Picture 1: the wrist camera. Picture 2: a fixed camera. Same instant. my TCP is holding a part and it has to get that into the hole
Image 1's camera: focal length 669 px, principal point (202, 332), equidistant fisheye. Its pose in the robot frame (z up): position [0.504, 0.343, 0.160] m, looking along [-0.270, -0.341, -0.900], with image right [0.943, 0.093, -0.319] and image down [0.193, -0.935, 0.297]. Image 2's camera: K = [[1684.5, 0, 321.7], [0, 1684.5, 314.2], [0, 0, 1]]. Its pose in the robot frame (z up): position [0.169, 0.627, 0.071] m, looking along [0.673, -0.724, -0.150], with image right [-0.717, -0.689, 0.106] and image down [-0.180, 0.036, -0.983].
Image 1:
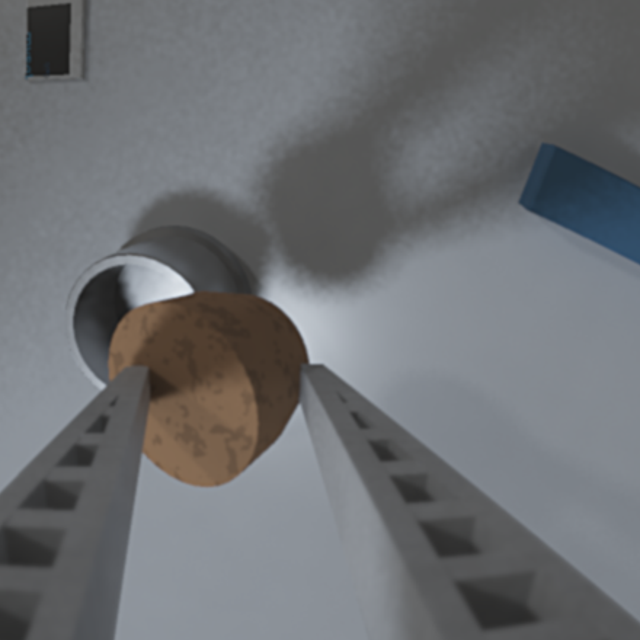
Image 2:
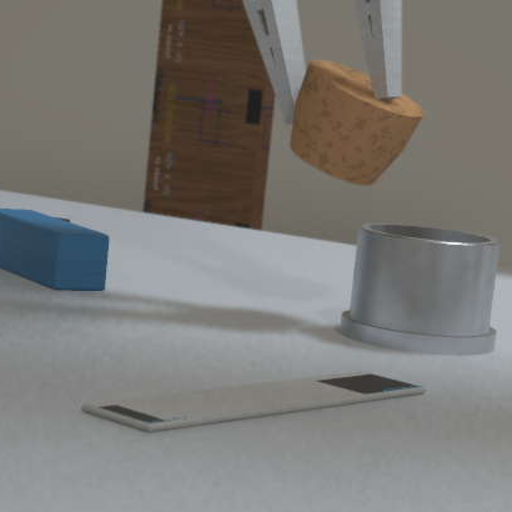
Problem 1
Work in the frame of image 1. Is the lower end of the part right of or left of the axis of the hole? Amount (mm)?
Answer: Right, 31.8 mm
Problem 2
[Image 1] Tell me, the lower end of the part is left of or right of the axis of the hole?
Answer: Right
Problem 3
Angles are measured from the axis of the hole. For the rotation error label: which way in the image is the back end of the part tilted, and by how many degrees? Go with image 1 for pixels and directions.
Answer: Left, 21°
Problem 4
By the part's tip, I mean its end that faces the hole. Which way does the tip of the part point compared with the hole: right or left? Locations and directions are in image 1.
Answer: Right
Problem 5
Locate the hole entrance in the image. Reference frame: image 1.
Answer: (134, 333)
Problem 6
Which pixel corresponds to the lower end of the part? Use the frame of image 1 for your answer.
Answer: (254, 357)
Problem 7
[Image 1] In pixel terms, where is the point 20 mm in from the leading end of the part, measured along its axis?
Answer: (186, 392)
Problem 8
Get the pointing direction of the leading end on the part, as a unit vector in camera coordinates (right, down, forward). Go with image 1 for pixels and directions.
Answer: [0.64, -0.28, 0.72]
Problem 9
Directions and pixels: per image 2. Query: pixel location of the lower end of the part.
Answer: (332, 163)
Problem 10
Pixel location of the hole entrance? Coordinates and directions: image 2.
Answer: (429, 233)
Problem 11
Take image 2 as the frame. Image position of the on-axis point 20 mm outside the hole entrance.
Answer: (438, 156)
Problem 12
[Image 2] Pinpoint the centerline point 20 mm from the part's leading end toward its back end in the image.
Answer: (362, 96)
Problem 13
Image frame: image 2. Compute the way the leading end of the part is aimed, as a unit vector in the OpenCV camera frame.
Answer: [-0.40, 0.86, 0.32]
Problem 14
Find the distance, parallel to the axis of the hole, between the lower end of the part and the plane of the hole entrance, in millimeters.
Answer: 14.3 mm
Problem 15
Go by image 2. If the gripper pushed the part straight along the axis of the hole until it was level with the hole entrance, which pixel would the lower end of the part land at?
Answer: (326, 216)
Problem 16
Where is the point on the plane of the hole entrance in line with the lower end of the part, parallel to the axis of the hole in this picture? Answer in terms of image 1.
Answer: (271, 334)
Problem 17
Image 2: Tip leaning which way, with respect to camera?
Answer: Away from the camera.
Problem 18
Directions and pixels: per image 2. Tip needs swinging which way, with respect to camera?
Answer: Toward the camera.
